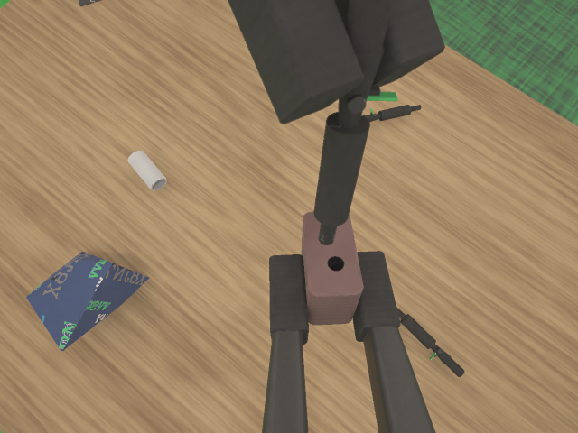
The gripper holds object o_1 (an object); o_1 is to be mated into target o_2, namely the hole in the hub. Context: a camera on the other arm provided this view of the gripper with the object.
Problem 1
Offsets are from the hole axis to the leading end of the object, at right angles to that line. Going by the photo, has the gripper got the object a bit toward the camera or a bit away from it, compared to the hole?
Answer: A bit away from the camera, 1.9 mm.

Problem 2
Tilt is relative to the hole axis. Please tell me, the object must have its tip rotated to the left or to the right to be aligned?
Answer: To the right.

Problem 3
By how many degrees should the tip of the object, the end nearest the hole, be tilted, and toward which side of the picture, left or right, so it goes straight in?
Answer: 2° to the right

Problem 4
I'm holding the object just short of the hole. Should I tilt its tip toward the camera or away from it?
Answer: Away from the camera.

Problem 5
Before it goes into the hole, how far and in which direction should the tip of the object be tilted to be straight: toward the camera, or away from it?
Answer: 7° away from the camera

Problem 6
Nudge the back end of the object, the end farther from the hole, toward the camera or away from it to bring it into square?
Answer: Toward the camera

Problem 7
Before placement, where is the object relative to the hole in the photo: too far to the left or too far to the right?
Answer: It's too far to the left.

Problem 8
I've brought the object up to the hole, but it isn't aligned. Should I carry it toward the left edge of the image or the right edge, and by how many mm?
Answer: The right edge, 3.6 mm

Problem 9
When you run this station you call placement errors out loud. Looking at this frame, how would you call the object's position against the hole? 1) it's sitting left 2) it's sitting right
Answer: 1
